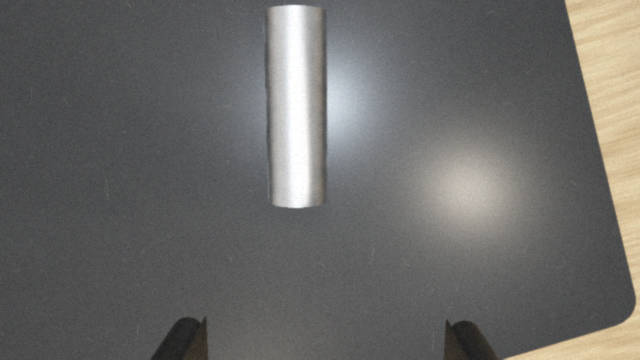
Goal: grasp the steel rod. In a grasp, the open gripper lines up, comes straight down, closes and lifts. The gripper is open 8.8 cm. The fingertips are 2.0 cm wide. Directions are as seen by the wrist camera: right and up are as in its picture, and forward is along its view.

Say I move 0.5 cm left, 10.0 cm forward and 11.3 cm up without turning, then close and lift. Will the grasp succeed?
Yes.

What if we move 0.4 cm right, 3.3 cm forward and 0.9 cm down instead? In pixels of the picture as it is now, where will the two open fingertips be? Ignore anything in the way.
[235, 334] and [432, 336]

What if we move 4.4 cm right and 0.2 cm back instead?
[326, 343] and [568, 346]

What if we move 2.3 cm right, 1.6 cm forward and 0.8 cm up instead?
[274, 307] and [490, 309]

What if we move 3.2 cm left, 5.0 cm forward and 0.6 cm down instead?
[168, 316] and [349, 318]

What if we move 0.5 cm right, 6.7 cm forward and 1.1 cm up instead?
[248, 273] and [417, 275]
